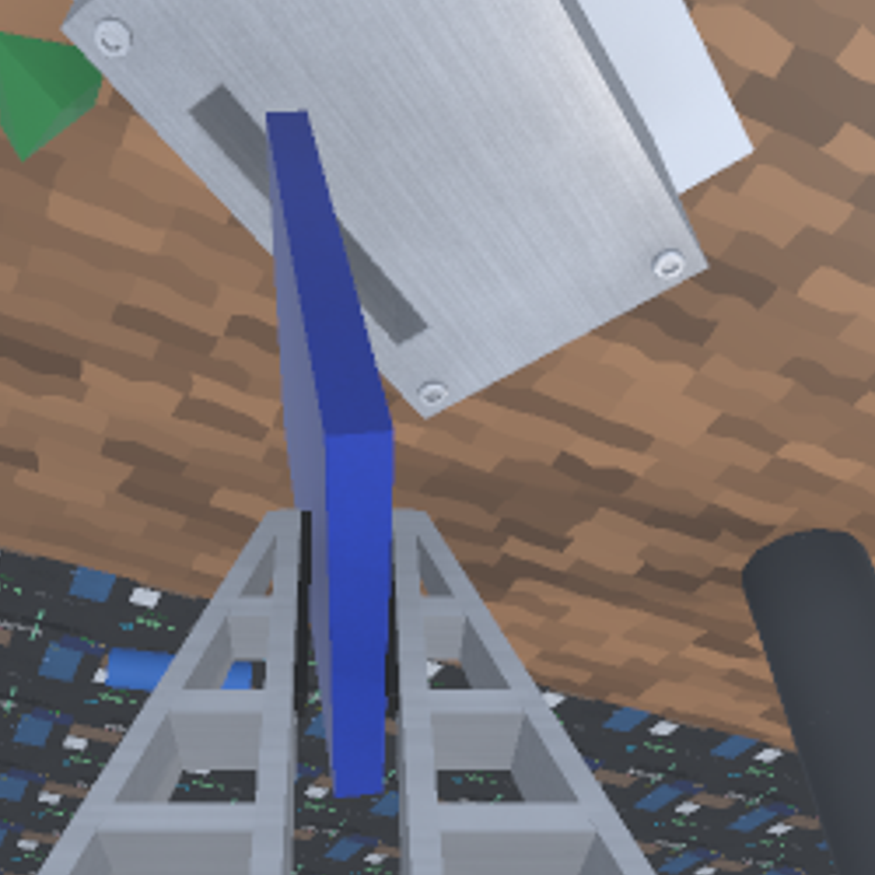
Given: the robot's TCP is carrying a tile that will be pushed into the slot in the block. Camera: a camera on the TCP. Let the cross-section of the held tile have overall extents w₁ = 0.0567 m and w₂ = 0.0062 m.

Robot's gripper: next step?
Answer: Tilt the tile's back end 7 deg left and 7 deg away from the camera, pivoting on its leading end. Twist it 37 deg counterclockwise, as seen from its back end. Shift the tile 0.004 m right and 0.003 m toward the camera. Then guide it straight in.
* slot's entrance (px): (319, 230)
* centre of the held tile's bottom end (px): (294, 283)
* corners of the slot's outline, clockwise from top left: (187, 113), (222, 85), (429, 328), (397, 347)
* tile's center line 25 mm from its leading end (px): (308, 364)
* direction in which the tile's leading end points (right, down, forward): [-0.13, -0.65, 0.75]
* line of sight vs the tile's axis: 29 deg
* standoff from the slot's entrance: 0.011 m
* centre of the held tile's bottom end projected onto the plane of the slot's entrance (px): (296, 245)
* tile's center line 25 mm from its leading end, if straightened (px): (288, 380)
